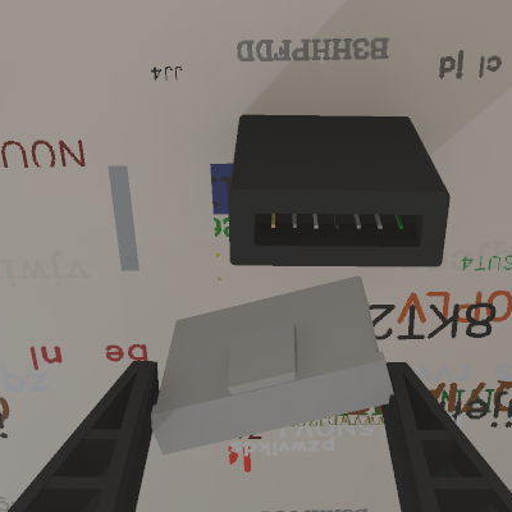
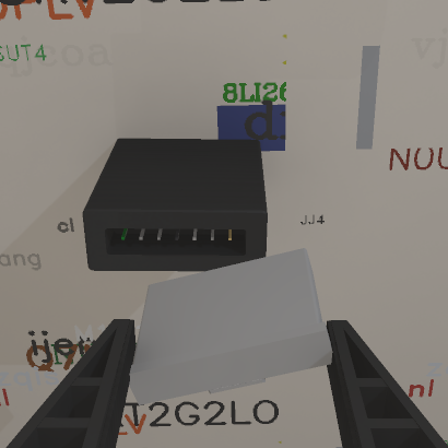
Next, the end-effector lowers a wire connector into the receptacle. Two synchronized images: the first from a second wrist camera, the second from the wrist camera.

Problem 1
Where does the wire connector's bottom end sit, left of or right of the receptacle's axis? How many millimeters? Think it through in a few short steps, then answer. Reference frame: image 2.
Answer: Leading end at (230, 279), receptacle at (176, 242)
Gap along the axis ≈ 21.5 mm
Pushed straight in, it lands at (230, 225)
Its miss has a component of 53.0 px right
Scale that way ≈ 4.32 px/mm
Offset = 53.0 / 4.32 = 12.3 mm
Final answer: 12.3 mm right
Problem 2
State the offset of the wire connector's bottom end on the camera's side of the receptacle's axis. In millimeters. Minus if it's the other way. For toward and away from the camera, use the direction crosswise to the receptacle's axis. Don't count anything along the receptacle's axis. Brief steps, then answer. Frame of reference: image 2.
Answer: Image 2: leading end at (230, 279), receptacle at (176, 242)
Image 1: leading end at (271, 313), receptacle at (338, 230)
Let g be the gap along the axis, d the offset away from image 2's camera, and s the offset to the right in image 2
s ≈ 12.3 mm
In image 2 it looks 5.5 mm out along the axis: 0.52 g + 0.85 d - 0.07 s = 5.5
In image 1 it looks 12.1 mm out along the axis: 0.48 g - 0.84 d - 0.25 s = 12.1
Solving: g = 21.6 mm, d = -5.7 mm
Final answer: 5.7
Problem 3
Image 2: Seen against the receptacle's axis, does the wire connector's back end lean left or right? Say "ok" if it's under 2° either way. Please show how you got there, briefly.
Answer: Leading end at (230, 279)
20 mm back along its center line: (229, 350)
If it were straight, that would be at (229, 347)
The difference has a component of 0.8 px right
At about 5.9 px/mm, that's 0.8 / 5.9 = 0.1 mm
Its back end leans asin(0.1 / 20) = 0° that way
Final answer: ok
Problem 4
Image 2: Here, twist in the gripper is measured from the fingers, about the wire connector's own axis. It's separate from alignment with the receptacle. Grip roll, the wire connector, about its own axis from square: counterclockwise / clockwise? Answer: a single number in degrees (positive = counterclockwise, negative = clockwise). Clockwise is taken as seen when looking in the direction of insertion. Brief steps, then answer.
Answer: Across its leading end, its midline runs from (152, 297) to (309, 260)
Square in the fingers, that would run from (148, 278) to (311, 279)
So it's rolled about 16° counterclockwise
Final answer: 16
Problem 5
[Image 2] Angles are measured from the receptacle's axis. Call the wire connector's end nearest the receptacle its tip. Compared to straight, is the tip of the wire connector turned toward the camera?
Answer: Yes
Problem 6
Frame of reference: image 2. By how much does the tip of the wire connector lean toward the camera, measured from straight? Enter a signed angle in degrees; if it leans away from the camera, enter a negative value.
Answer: 2°
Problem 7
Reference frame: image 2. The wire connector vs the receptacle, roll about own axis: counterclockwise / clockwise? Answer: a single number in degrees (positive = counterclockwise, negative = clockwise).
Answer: 16
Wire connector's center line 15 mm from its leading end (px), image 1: (271, 368)
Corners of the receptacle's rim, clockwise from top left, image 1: (253, 213), (423, 214), (420, 247), (253, 245)
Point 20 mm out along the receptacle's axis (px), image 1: (347, 286)
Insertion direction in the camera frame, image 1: [-0.01, -0.42, 0.91]
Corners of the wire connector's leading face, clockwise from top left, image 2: (147, 284), (305, 246), (313, 273), (158, 309)
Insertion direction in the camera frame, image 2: [-0.01, -0.42, 0.91]
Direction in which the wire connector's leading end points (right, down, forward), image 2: [-0.02, -0.45, 0.89]
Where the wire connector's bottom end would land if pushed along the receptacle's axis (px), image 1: (272, 250)
